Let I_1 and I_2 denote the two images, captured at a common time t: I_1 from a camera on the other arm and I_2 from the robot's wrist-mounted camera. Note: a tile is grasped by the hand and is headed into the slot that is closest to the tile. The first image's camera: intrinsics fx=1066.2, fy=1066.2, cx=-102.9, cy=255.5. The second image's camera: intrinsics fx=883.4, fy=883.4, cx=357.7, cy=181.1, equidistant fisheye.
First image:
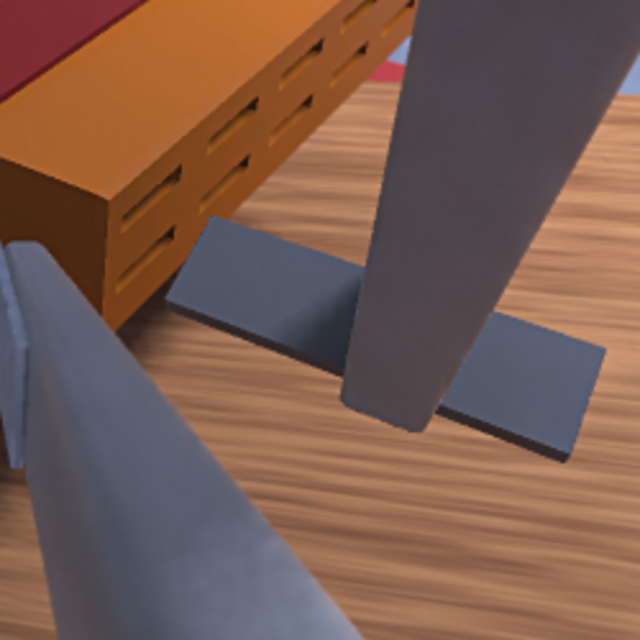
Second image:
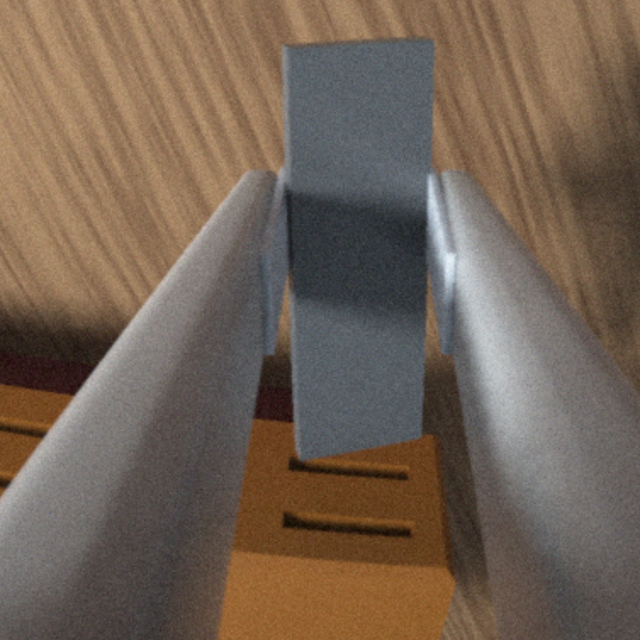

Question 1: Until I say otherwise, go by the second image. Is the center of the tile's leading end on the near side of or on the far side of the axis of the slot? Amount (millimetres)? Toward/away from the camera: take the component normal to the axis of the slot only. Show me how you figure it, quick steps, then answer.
The second image: tip at (358, 444), slot at (349, 468)
The first image: tip at (187, 261), slot at (146, 258)
Let g be the gap along the axis, d the offset away from the second image's camera, and s the offset to the right in the second image
s ≈ 1.1 mm
In the second image it looks 4.7 mm out along the axis: 0.76 g + 0.66 d = 4.7
In the first image it looks -2.6 mm across the axis (down is positive): 0.8 d + 0.59 s = -2.6
Solving: g = 9.7 mm, d = -4.1 mm
So: Near side, 4.1 mm
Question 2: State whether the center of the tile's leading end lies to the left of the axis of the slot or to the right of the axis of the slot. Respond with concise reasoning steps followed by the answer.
Tip at (358, 444), slot at (349, 468)
Gap along the axis ≈ 9.8 mm
Pushed straight in, it lands at (353, 483)
Its miss has a component of 5.9 px right
Scale that way ≈ 5.19 px/mm
Offset = 5.9 / 5.19 = 1.1 mm
So: Right
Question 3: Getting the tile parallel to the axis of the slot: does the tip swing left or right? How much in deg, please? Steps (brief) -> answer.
Tip at (358, 444)
50 mm back along its center line: (359, 191)
If it were straight, that would be at (393, 198)
The difference has a component of 35.7 px left
At about 6.3 px/mm, that's 35.7 / 6.3 = 5.7 mm
Its back end leans asin(5.7 / 50) = 7° that way, so its tip points right
So: Left, 7 deg
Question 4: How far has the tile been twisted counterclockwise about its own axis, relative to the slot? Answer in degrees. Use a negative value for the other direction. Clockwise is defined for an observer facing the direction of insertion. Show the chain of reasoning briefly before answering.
Across its tip, its midline runs from (298, 455) to (417, 433)
Matched to the slot, that would run from (296, 444) to (421, 444)
So it's rolled about 18° counterclockwise
So: 18
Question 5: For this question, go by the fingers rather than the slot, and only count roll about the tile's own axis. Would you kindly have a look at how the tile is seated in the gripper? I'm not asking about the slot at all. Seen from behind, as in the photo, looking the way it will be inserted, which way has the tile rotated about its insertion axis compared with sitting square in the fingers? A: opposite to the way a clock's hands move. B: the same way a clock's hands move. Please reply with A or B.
A
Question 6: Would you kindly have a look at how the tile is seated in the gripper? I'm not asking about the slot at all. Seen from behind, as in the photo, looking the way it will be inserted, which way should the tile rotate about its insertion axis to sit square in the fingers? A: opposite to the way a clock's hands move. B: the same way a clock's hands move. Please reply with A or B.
B
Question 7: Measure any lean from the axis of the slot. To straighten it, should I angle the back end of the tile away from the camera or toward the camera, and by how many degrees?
Toward the camera, 2 degrees
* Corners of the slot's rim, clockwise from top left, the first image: (117, 278), (175, 223), (173, 239), (116, 294)
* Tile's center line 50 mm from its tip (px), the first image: (441, 353)
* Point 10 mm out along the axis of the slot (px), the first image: (188, 275)
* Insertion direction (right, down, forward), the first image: [-0.75, -0.36, 0.55]
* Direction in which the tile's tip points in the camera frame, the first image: [-0.82, -0.34, 0.46]
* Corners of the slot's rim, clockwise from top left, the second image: (289, 455), (409, 466), (410, 480), (287, 470)
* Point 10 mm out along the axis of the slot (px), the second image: (354, 429)
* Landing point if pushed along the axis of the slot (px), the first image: (146, 244)
